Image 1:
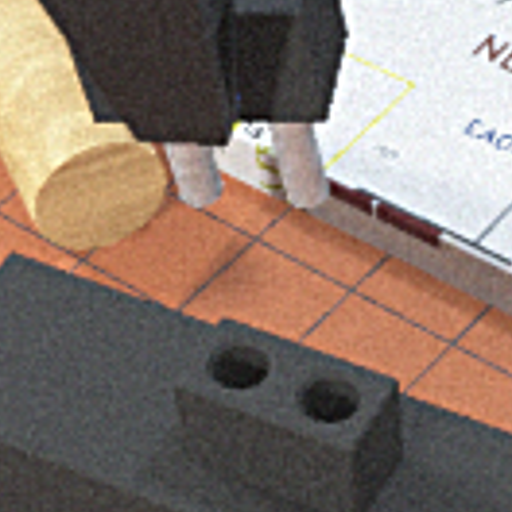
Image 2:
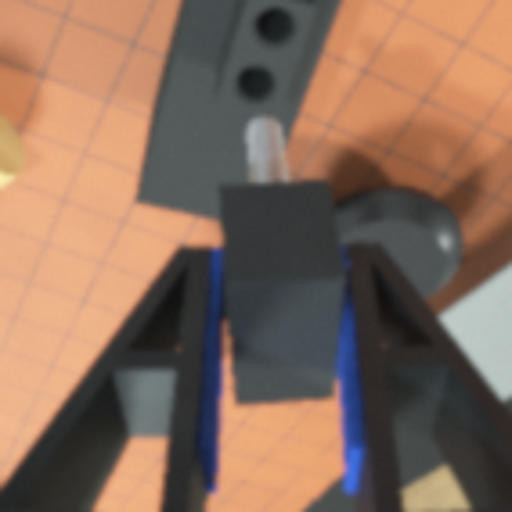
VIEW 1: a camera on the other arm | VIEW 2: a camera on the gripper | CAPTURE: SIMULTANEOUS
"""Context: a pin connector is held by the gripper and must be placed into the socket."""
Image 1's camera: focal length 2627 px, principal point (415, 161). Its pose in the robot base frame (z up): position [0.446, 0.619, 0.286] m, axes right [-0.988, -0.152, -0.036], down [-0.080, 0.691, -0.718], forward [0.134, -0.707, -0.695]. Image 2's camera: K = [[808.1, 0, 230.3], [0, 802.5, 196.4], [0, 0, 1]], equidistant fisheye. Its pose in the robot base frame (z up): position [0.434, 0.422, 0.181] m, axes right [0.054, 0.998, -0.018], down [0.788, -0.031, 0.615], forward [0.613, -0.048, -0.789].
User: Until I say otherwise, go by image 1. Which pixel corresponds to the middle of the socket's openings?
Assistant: (285, 380)
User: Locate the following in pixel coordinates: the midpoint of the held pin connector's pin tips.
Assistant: (255, 191)
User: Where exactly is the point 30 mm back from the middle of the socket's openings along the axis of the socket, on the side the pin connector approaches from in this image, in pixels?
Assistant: (266, 199)
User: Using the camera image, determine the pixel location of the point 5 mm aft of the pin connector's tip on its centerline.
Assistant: (246, 160)
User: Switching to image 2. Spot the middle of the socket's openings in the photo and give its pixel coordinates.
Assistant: (264, 56)
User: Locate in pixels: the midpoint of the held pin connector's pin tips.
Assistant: (264, 161)
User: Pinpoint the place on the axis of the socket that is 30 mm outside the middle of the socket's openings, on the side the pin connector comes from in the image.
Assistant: (267, 152)
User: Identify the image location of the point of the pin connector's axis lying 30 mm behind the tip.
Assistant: (282, 327)
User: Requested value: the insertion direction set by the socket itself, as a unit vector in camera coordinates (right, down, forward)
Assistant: [0.02, -0.61, 0.79]
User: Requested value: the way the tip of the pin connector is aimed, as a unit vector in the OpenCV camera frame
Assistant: [-0.04, -0.69, 0.72]
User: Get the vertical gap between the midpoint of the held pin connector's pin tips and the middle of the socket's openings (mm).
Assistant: 30.5 mm
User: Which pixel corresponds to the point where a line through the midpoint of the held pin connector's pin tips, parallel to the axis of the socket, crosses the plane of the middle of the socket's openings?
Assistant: (261, 62)
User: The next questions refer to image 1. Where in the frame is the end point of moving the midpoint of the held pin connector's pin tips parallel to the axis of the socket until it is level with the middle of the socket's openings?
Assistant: (275, 375)
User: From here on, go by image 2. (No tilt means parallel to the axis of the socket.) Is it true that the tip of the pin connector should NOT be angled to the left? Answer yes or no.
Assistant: yes
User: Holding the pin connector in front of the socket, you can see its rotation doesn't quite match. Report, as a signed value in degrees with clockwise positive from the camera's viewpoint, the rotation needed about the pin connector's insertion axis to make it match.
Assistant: +18 degrees
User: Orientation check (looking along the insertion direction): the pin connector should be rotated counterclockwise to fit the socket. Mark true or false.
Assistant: False
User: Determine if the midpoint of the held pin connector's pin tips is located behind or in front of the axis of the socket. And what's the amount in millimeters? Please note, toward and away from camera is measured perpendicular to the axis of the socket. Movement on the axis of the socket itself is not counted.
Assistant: behind, 1.3 mm
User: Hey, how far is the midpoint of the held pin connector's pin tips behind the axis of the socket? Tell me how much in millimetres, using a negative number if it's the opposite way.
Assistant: 1.3
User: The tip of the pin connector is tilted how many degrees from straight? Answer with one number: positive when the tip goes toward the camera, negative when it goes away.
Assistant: +6°
